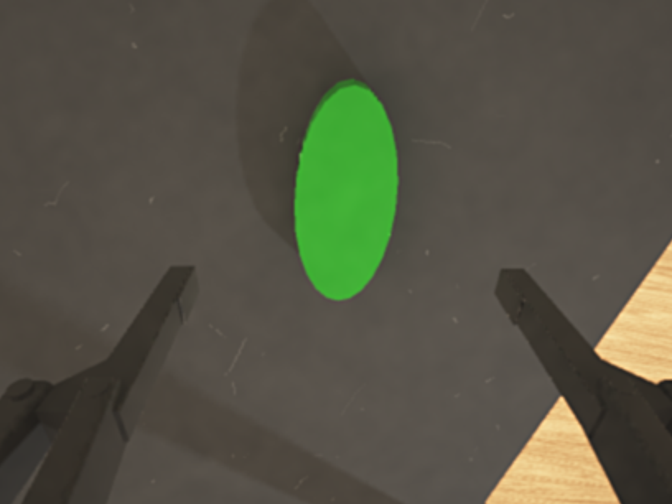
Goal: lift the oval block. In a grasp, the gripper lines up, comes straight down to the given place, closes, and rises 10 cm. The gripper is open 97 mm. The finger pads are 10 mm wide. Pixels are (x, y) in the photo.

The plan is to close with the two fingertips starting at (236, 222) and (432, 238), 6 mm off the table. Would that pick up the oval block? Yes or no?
Yes
